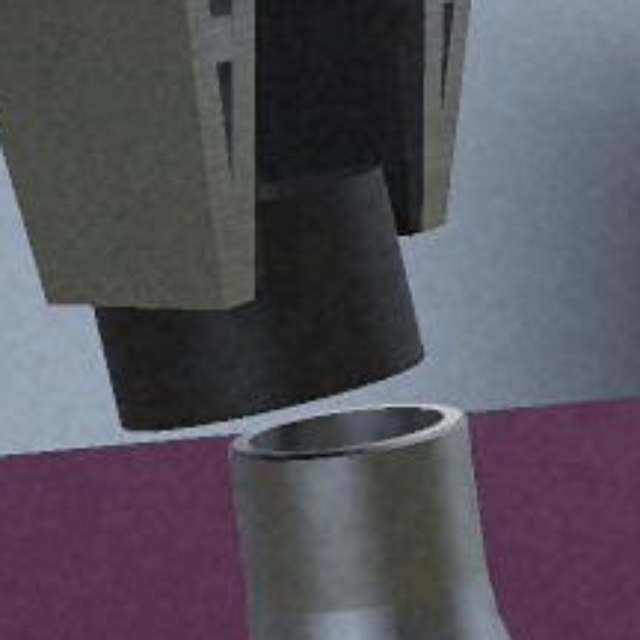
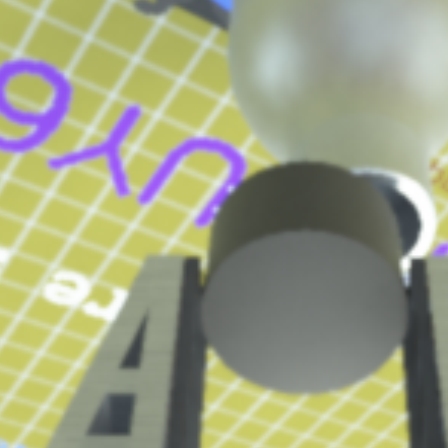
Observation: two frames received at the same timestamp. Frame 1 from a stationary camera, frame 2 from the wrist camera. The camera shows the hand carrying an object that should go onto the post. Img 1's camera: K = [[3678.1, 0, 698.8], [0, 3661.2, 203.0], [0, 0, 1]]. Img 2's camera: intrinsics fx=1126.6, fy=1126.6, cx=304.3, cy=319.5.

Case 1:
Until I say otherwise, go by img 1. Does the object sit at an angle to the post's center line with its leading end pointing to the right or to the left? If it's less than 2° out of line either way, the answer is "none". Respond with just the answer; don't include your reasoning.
Right
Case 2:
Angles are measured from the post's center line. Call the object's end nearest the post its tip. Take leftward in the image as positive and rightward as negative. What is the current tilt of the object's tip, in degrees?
-5°
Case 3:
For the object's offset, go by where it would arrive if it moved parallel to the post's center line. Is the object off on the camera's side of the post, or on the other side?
the camera's side
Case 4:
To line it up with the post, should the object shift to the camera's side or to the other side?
the other side
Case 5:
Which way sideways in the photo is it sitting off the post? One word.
left
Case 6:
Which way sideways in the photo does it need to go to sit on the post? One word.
right
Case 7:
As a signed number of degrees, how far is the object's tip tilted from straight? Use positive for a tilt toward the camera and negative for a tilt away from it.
+3°
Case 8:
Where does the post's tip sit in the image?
(347, 428)
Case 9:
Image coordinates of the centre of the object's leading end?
(274, 393)
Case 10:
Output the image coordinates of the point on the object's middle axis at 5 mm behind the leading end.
(260, 333)
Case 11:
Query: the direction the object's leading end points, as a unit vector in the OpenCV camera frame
[0.22, 0.97, 0.09]
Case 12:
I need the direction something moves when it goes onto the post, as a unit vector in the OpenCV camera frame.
[0.12, 0.98, 0.13]
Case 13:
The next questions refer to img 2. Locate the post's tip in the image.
(363, 229)
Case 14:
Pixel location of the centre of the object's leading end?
(304, 242)
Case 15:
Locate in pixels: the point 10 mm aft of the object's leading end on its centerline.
(304, 287)
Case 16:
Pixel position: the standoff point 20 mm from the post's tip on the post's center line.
(369, 332)
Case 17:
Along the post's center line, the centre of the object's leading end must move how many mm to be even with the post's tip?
5 mm
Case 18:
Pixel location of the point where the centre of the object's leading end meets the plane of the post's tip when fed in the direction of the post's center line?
(304, 219)
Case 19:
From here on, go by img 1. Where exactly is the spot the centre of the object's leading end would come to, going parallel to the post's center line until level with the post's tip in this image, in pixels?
(282, 451)
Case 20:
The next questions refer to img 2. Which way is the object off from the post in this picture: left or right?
left
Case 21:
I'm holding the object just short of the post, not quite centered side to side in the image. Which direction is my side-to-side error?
Leftward.
